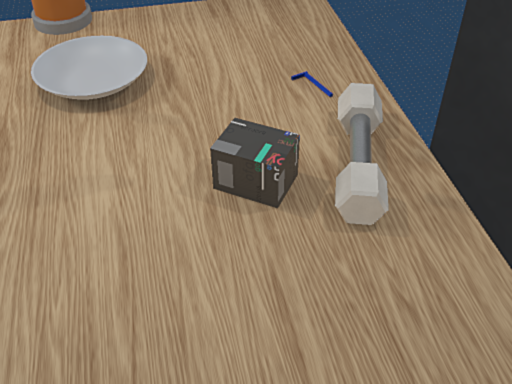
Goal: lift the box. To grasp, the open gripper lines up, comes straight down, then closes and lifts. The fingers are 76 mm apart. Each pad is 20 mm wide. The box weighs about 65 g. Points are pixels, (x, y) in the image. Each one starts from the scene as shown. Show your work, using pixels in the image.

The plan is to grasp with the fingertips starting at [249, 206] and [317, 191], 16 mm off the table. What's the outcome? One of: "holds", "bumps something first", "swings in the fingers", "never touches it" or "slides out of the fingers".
Way in: clear.
The fingers overlap it by 41 mm from their tips.
They meet a corner or a slope.
That's too steep for friction to hold.
Answer: slides out of the fingers

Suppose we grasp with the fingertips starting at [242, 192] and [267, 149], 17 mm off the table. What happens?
Way in: clear.
The fingers overlap it by 41 mm from their tips.
Width at the pads: 59 mm
Once gripped, the pads press on it head-on.
Weight: about 65 g
Center of mass: [255, 162], 1 mm horizontally from the middle of where it's gripped
The pads can hold that.
Answer: It's held firmly, and lifts cleanly.

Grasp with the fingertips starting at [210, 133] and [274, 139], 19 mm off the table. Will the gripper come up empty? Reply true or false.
Way in: clear.
Between the pads: nothing. They close 7 mm to the side of it.
Answer: true

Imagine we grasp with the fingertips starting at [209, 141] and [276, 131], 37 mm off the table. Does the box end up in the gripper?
Way in: clear.
The fingers overlap it by 20 mm from their tips.
They meet a corner or a slope.
That's too steep for friction to hold.
Answer: No

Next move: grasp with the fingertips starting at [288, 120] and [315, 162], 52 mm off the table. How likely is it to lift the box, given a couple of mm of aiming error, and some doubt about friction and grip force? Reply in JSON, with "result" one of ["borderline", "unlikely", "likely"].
Way in: clear.
The fingers overlap it by 6 mm from their tips.
They meet a corner or a slope.
That's too steep for friction to hold.
Answer: {"result": "unlikely"}
